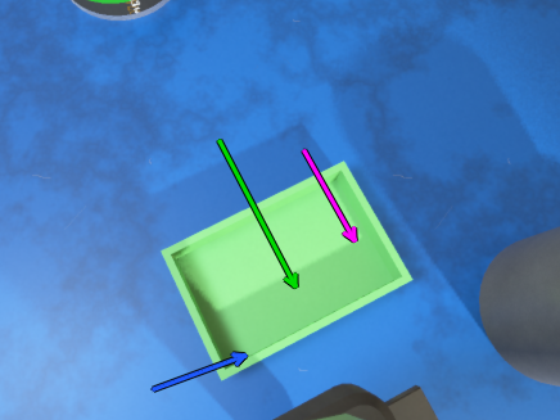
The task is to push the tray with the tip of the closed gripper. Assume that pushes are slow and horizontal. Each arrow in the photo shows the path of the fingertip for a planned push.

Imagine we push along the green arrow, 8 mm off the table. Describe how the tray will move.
It slides along with almost no turn.
